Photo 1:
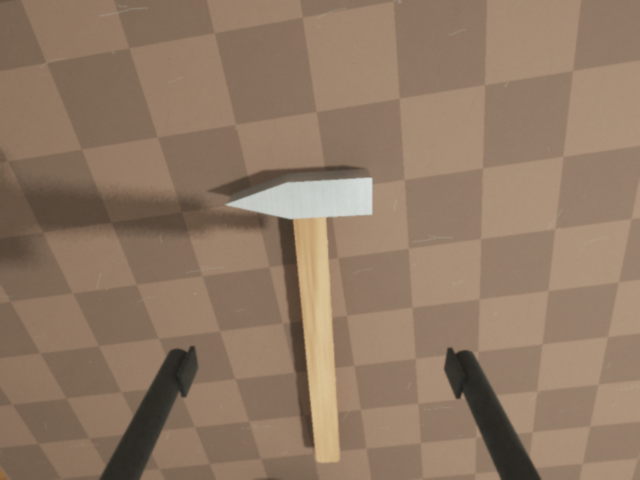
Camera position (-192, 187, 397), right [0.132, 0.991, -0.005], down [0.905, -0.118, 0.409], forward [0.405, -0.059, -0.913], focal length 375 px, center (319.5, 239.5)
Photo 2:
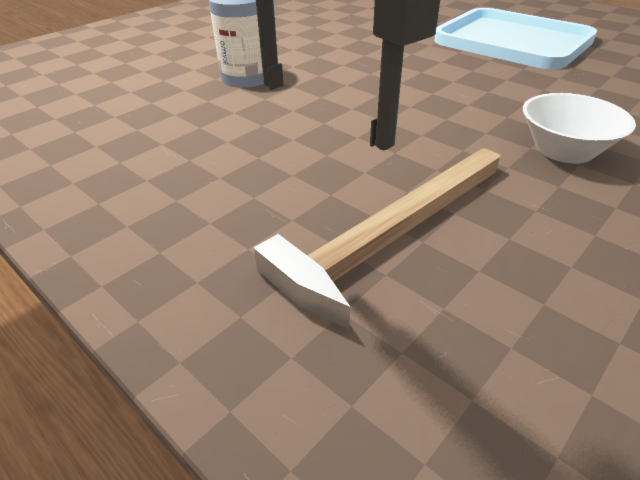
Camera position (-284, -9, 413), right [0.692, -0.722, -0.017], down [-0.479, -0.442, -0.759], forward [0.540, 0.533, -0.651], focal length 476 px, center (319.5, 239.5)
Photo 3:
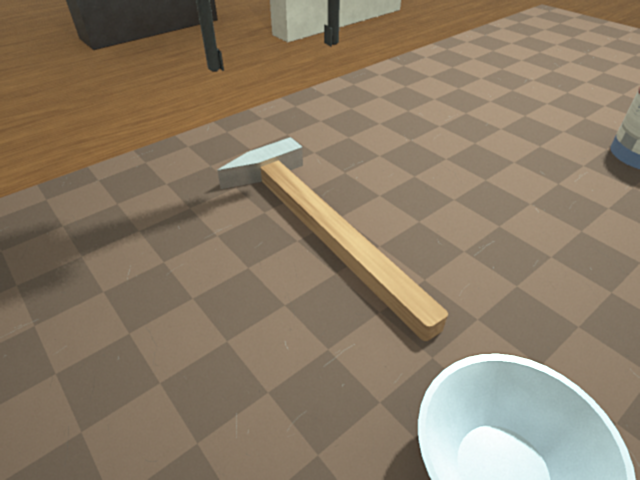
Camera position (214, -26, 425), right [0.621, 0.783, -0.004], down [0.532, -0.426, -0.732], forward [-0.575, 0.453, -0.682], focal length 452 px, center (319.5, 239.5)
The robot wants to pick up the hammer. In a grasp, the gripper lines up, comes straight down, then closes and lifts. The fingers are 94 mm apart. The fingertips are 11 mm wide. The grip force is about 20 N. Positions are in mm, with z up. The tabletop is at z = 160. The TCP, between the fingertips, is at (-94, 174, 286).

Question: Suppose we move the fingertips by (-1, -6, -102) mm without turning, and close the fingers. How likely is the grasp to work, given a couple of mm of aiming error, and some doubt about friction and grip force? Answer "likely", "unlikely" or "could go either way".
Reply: unlikely

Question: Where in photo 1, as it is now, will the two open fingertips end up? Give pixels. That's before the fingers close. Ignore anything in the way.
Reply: (236, 243) and (386, 243)
